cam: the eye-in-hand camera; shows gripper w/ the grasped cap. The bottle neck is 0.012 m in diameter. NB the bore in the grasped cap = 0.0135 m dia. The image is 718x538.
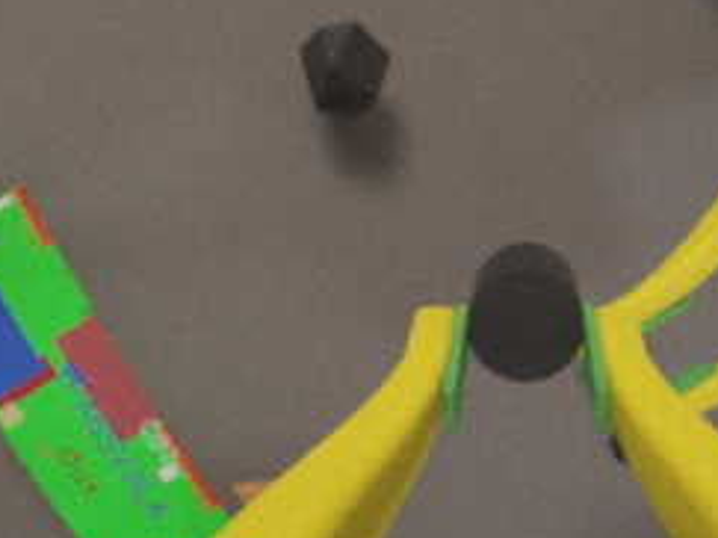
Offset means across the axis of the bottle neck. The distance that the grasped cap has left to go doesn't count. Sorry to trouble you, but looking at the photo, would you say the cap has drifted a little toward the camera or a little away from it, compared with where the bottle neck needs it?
toward
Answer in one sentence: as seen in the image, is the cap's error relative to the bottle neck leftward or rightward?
Its error is leftward.
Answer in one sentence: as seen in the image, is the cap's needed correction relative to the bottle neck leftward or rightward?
Its needed correction is rightward.
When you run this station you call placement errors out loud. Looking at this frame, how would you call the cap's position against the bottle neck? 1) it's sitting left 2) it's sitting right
1
